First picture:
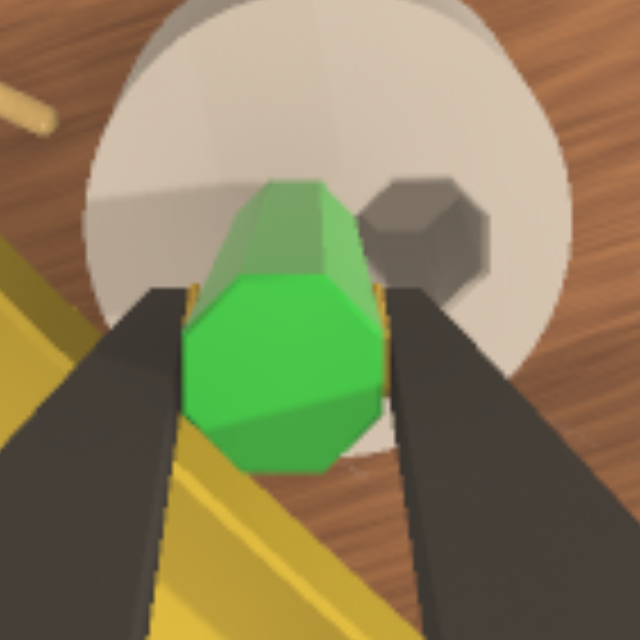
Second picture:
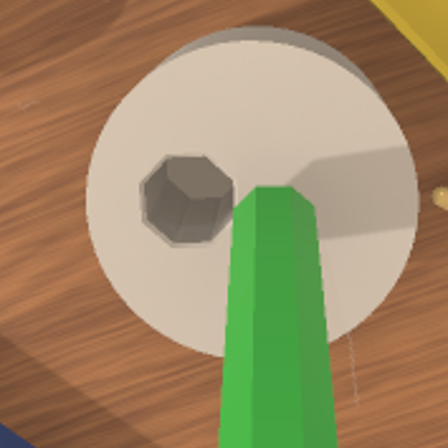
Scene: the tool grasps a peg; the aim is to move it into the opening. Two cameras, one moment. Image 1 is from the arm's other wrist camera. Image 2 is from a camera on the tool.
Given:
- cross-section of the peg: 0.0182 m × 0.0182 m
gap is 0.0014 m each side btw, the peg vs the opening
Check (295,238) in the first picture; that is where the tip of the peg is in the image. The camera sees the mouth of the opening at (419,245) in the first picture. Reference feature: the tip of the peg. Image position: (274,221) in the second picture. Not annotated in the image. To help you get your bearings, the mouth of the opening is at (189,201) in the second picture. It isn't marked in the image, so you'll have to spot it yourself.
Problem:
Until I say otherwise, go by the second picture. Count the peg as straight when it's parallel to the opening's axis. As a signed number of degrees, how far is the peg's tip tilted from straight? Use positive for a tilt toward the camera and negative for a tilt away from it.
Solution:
+11°

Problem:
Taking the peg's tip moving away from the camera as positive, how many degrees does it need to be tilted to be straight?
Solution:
11°

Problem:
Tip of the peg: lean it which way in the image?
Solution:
Right

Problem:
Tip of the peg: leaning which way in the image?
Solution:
Left

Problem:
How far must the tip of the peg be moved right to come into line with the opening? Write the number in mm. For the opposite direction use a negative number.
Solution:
-20.2

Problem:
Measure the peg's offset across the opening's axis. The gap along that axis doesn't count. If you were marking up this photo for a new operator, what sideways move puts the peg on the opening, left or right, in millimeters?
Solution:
Left, 20.2 mm
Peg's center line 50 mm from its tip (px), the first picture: (290,283)
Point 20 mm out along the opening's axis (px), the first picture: (429,286)
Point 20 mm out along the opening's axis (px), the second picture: (179,226)
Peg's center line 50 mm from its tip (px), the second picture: (276,349)
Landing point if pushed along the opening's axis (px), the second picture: (274,212)
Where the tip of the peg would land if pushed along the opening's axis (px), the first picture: (294,225)

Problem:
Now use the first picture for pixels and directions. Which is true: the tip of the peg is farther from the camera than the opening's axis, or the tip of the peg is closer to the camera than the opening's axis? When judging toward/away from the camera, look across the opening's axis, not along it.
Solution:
Closer
